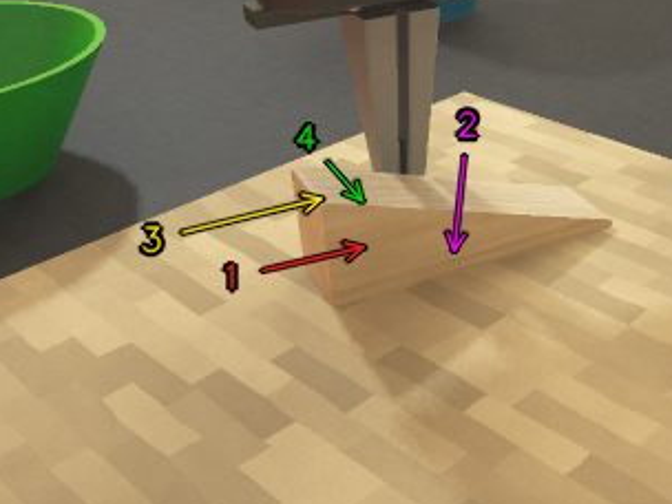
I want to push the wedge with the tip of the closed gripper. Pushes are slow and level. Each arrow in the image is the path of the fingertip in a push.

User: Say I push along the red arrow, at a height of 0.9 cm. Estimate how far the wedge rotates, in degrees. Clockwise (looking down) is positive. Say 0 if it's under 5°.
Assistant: 0
